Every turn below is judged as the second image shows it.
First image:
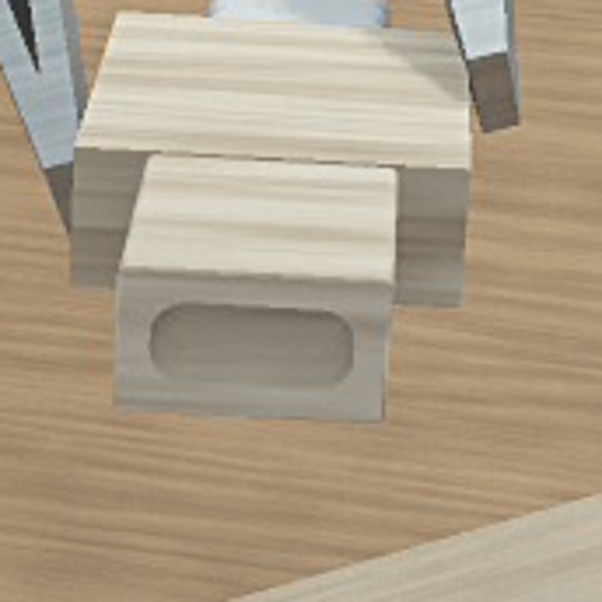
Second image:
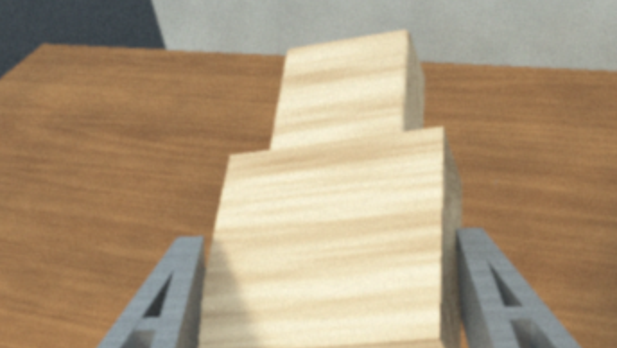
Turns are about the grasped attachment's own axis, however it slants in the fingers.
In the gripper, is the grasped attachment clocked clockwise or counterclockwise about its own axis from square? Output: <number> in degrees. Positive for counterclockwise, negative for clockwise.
16.4
